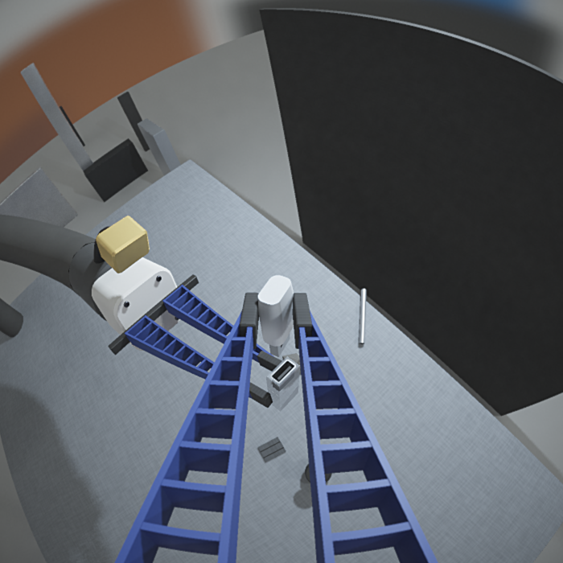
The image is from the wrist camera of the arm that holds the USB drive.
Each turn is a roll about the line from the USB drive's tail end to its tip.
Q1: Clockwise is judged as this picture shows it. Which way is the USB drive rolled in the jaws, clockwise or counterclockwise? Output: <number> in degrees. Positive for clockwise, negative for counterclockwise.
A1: 27
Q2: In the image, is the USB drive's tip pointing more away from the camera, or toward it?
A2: Away
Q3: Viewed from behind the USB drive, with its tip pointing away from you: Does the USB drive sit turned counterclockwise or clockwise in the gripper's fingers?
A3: Clockwise
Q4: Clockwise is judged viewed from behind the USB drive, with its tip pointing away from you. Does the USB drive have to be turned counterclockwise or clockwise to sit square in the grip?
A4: Counterclockwise
